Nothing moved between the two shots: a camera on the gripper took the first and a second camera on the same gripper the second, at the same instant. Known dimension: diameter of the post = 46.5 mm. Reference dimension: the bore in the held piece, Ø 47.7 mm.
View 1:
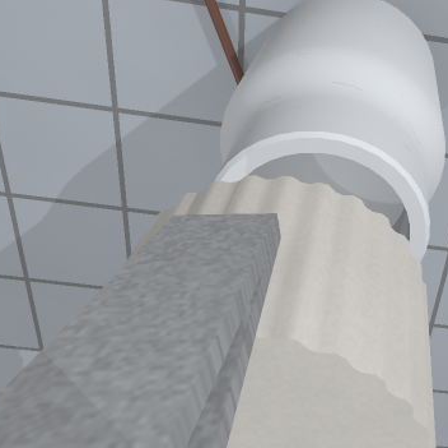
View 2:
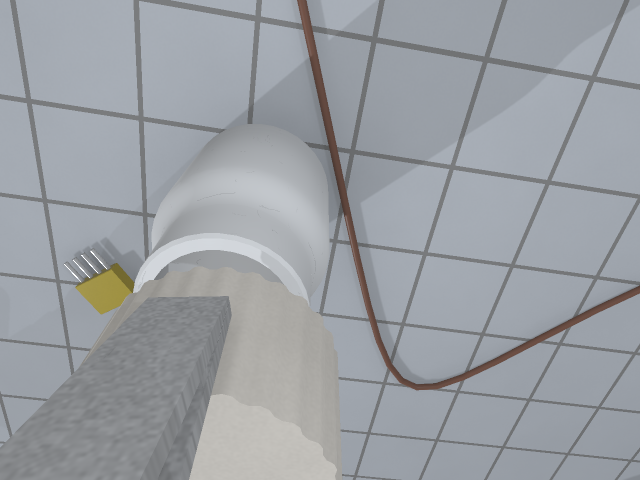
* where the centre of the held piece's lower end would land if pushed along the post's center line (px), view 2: [237, 311]
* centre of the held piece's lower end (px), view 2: [224, 362]
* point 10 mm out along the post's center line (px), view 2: [213, 337]
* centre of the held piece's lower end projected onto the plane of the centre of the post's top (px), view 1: [297, 233]
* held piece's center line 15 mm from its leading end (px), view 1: [264, 367]

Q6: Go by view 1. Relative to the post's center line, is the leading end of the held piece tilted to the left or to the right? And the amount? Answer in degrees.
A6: 0 deg

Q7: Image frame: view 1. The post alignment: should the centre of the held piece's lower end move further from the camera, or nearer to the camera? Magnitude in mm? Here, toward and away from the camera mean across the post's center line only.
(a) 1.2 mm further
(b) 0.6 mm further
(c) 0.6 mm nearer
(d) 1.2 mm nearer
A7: d
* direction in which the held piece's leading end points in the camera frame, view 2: [-0.01, -0.49, 0.87]

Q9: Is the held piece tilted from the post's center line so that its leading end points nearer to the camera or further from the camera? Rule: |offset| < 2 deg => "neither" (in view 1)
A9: neither
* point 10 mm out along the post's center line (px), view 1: [311, 264]
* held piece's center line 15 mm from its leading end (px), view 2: [209, 416]
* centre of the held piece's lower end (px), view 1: [282, 297]
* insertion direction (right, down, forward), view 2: [-0.01, -0.49, 0.87]
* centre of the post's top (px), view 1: [318, 232]
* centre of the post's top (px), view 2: [221, 312]

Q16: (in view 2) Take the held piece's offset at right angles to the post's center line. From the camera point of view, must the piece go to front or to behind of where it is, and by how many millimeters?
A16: To behind, 1.5 mm

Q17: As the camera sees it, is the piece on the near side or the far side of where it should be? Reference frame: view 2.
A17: the near side
